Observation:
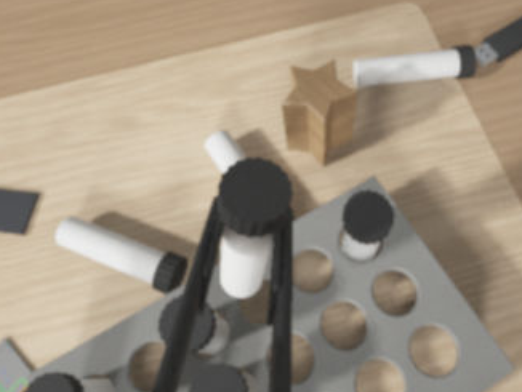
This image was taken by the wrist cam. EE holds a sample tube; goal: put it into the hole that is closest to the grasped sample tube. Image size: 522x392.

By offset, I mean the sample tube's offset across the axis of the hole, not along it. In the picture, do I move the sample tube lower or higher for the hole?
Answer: Move it lower in the picture.
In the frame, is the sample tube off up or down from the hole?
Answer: up
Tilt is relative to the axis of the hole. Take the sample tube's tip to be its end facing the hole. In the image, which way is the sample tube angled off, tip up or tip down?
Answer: Tip down
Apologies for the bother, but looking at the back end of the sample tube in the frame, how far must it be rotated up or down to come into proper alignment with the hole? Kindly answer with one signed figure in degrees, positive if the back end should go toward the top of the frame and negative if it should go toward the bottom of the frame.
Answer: -8°
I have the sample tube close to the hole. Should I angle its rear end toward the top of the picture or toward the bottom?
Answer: Bottom
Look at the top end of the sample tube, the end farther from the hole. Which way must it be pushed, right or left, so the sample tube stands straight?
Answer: Left
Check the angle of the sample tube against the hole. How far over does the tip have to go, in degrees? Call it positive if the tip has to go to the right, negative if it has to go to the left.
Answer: +11°
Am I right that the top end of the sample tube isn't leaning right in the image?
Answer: No
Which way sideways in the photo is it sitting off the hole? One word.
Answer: left
